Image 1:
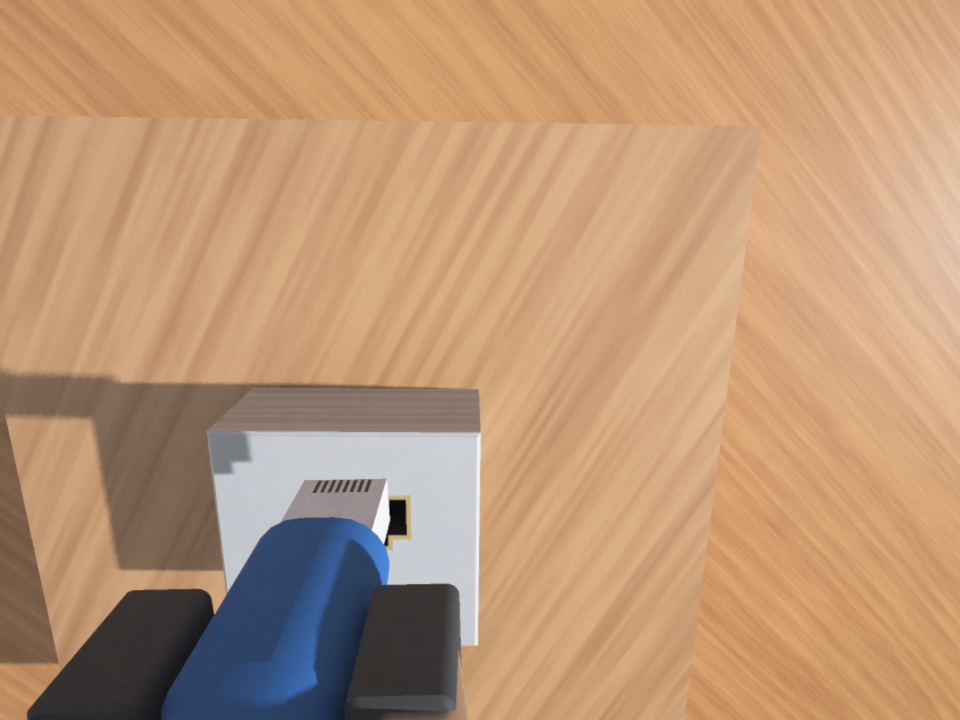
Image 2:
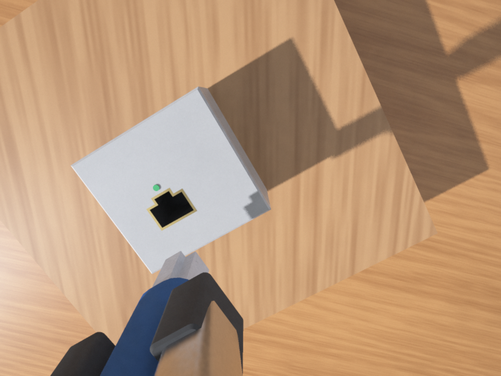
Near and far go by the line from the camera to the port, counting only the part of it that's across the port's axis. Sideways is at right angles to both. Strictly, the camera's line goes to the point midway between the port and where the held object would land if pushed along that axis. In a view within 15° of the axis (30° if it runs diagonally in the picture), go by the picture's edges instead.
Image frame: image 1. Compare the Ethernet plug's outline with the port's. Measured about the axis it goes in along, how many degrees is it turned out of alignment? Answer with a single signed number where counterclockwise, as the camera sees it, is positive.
+2 degrees

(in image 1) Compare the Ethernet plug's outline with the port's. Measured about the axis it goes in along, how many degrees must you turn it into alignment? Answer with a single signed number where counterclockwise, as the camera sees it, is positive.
-2 degrees

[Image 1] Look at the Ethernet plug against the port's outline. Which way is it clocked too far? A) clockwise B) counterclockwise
B

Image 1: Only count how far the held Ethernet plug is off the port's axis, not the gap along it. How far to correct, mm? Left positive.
-4.5 mm

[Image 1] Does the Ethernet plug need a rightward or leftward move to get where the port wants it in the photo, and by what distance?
Rightward, 4.5 mm

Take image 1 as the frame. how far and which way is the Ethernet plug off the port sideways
4.5 mm left

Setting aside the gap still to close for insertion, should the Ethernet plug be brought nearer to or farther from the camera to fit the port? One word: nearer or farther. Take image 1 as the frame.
farther
